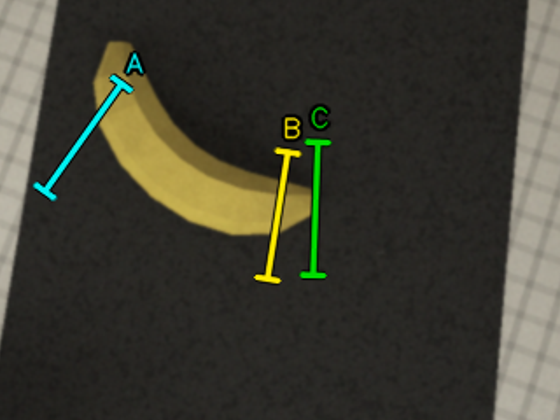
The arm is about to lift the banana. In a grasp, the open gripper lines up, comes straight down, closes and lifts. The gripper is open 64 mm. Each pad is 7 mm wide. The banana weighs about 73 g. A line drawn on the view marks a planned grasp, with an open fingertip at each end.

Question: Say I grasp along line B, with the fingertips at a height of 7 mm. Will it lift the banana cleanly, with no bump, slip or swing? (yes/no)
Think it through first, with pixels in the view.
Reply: Open fingertips: [267, 278] and [287, 152]
Way in: clear.
The fingers overlap it by 16 mm from their tips.
Width at the pads: 26 mm
Once gripped, the pads press on it head-on.
Weight: about 73 g
Center of mass: [182, 158], 54 mm horizontally from the middle of where it's gripped
The pads can hold that.
Answer: yes
